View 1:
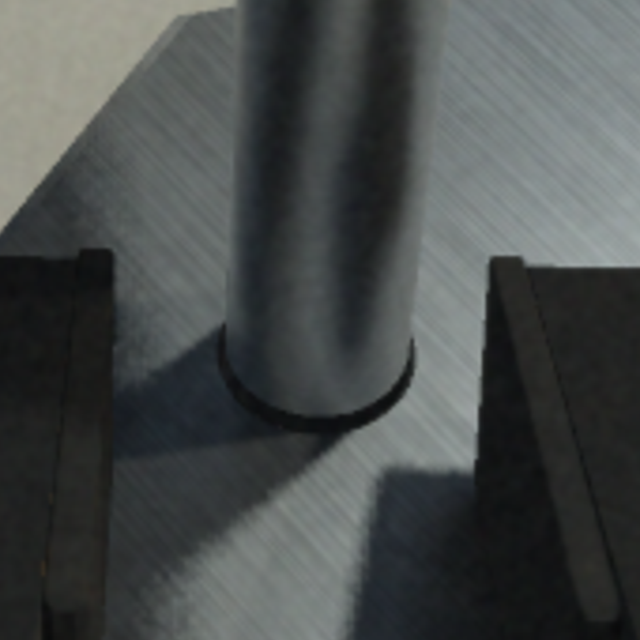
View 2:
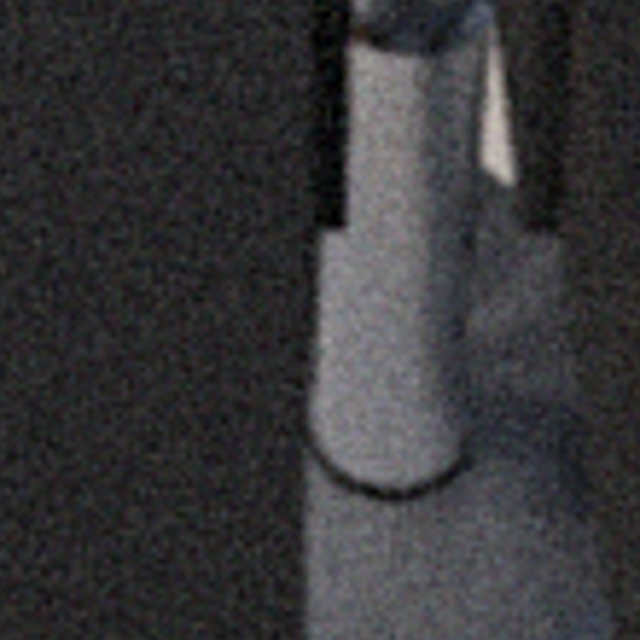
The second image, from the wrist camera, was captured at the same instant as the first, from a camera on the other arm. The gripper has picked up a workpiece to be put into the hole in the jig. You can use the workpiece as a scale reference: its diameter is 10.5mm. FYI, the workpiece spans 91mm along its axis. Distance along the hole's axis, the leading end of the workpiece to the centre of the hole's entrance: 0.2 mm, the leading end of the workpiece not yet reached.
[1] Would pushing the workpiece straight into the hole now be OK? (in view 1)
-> Yes. It's lined up and straight, so guide it straight in.
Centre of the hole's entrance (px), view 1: (316, 353)
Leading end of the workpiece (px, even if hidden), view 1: (316, 352)
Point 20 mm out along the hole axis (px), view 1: (335, 122)
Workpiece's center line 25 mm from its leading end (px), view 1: (339, 55)
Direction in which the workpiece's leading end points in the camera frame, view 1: [-0.02, 0.57, 0.82]
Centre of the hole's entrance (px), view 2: (391, 439)
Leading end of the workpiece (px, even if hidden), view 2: (391, 437)
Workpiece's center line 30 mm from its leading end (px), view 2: (404, 121)
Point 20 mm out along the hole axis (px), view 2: (398, 236)
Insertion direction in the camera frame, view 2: [-0.02, 0.82, 0.57]
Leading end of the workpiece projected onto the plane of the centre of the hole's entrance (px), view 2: (391, 439)
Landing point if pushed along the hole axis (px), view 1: (316, 353)
